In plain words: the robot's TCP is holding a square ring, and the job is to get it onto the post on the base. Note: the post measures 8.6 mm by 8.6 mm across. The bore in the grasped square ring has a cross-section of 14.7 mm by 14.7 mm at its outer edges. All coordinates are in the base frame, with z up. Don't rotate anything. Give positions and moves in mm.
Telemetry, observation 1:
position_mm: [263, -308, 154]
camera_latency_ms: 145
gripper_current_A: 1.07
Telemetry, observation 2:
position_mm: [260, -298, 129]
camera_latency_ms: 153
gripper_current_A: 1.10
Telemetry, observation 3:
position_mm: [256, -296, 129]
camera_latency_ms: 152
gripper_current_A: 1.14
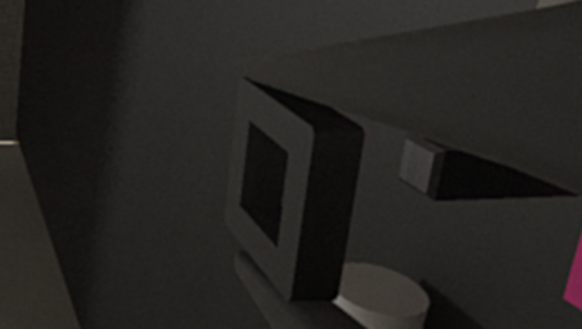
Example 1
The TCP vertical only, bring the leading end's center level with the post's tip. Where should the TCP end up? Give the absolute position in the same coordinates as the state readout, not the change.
[256, -296, 109]

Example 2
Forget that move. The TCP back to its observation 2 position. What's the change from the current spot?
[4, -2, 0]
